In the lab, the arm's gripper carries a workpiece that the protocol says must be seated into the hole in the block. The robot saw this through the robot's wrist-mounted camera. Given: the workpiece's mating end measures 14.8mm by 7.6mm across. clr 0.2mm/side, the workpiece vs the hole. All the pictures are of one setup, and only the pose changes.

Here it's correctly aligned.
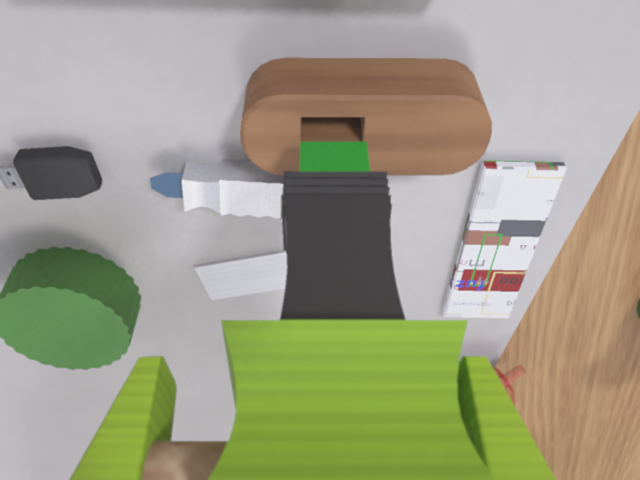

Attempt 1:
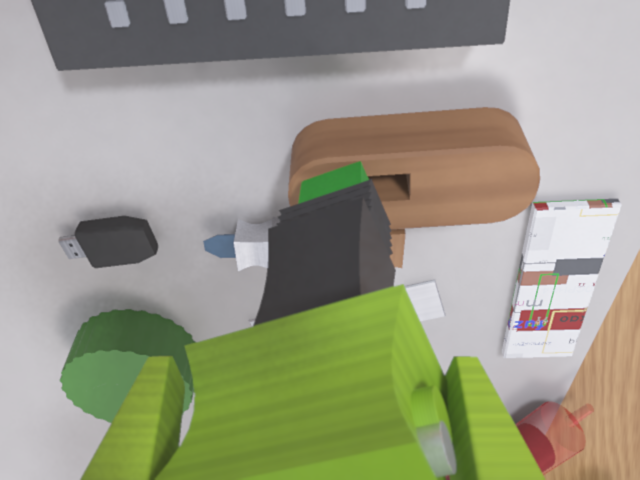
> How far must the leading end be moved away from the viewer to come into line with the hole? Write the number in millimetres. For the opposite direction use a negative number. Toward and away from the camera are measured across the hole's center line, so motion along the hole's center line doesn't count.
4.0

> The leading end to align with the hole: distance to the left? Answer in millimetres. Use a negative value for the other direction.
-9.7

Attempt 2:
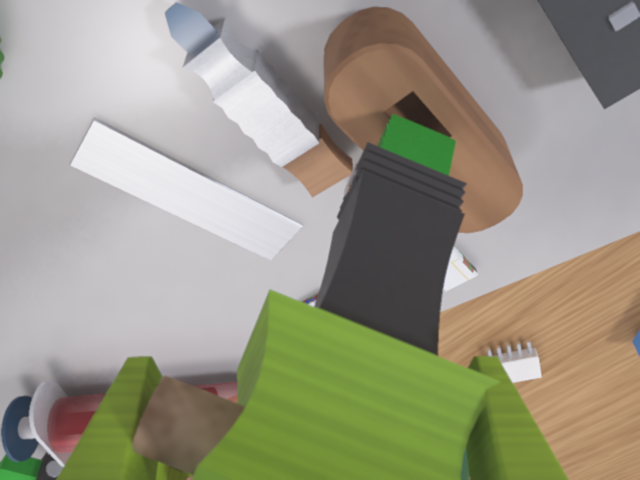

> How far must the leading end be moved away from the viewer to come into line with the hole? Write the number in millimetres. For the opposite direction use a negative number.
-1.5

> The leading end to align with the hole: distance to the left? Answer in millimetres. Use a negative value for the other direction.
-0.8

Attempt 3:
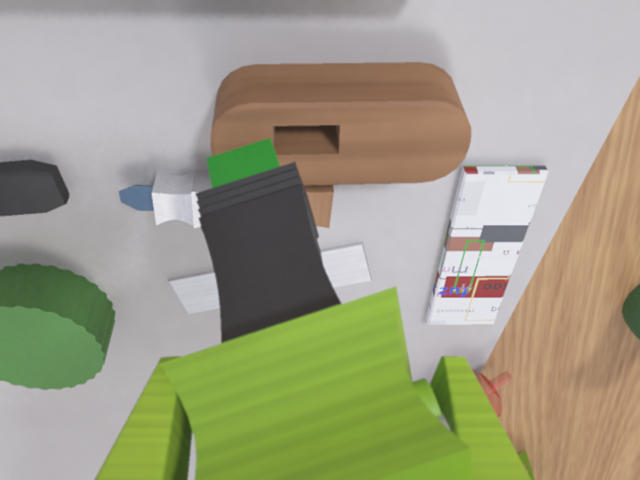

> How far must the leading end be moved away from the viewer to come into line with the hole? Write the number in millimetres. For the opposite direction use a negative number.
-2.9

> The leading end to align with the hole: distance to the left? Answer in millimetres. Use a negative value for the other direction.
-14.2
